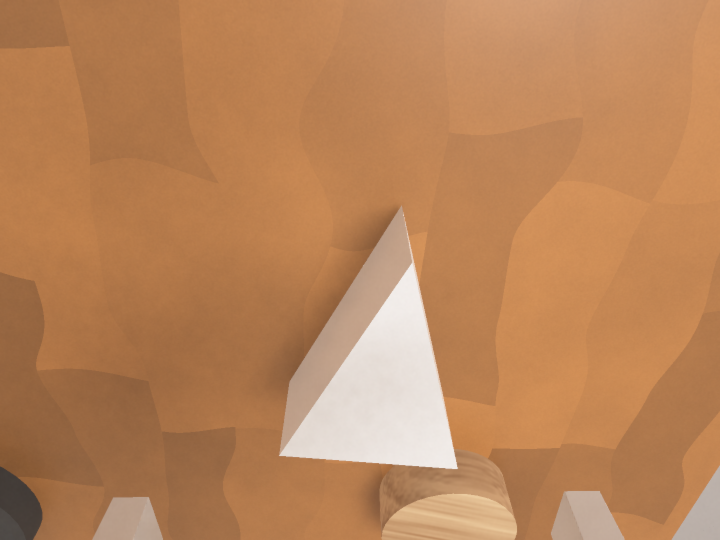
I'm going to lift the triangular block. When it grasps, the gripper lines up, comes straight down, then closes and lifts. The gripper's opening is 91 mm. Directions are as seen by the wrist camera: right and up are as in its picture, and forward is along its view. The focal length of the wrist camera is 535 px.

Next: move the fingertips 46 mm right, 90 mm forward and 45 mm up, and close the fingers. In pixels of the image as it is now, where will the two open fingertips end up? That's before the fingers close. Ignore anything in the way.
(358, 299) and (588, 297)

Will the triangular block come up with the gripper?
No.

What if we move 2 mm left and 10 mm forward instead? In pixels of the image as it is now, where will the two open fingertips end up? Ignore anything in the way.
(164, 499) and (533, 494)

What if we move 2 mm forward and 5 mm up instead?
(158, 494) and (554, 488)

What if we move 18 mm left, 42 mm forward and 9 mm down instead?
(150, 484) and (448, 480)

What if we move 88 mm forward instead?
(242, 414) and (474, 411)

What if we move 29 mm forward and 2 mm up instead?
(195, 464) and (519, 460)

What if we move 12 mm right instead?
(210, 519) and (610, 513)

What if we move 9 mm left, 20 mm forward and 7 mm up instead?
(151, 455) and (494, 450)
